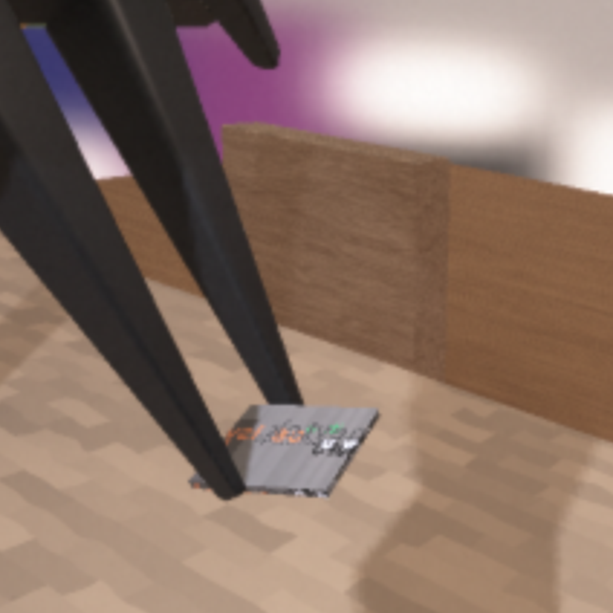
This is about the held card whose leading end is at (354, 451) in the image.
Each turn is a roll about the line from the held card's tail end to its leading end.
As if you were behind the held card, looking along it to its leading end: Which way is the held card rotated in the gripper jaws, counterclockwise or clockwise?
clockwise
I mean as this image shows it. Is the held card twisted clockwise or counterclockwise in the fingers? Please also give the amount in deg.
18 degrees counterclockwise
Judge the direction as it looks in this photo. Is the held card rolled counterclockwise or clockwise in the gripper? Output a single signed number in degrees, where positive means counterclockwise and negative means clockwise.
18
